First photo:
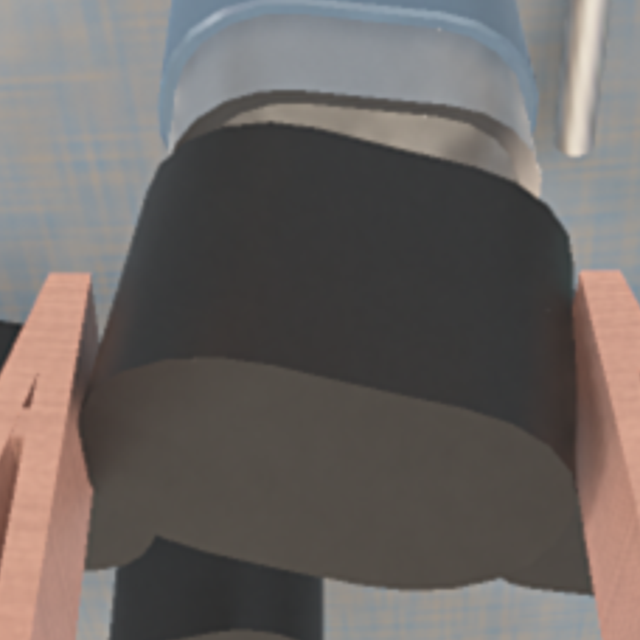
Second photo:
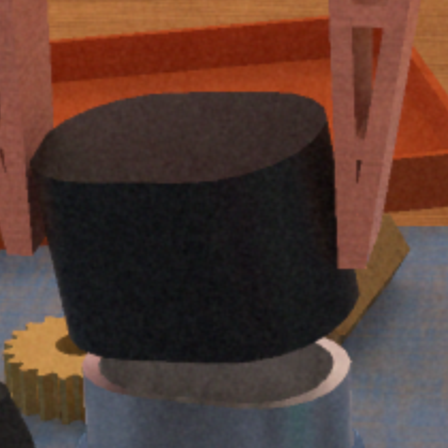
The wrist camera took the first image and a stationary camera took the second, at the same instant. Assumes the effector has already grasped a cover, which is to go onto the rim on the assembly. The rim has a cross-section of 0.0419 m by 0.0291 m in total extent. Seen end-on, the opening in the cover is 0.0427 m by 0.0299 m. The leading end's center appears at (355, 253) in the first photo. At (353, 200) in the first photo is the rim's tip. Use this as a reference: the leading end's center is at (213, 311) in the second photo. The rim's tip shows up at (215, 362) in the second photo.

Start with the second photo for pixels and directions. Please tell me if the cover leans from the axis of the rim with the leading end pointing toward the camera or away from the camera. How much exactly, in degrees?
Away, 1.6°
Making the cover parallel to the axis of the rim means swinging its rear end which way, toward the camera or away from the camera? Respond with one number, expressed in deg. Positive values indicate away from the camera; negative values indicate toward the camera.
1.6
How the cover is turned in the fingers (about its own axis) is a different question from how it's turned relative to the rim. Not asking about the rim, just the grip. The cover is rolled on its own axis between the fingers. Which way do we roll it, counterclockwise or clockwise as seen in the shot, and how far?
Counterclockwise, 12.5°
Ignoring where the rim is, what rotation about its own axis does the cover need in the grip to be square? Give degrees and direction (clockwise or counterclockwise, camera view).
12.5° counterclockwise
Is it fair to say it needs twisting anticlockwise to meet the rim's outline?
Yes
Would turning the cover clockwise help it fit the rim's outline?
No.
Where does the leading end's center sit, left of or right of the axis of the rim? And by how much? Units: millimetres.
Left, 0.1 mm
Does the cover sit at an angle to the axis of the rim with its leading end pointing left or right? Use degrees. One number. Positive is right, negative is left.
8.2
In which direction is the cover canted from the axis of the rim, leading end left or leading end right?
Right
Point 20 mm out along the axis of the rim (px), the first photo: (360, 331)
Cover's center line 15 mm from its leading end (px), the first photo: (340, 363)
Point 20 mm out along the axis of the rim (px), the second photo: (210, 244)
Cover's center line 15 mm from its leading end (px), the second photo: (195, 224)
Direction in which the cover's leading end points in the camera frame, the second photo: [0.18, 0.91, 0.37]
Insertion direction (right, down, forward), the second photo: [0.04, 0.94, 0.35]
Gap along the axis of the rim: 8.7 mm
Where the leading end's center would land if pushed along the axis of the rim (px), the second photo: (215, 362)
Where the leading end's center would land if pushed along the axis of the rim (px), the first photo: (352, 199)
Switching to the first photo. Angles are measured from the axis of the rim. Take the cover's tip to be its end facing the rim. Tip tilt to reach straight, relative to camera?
2.8° away from the camera.
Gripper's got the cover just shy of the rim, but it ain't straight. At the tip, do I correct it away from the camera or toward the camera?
Away
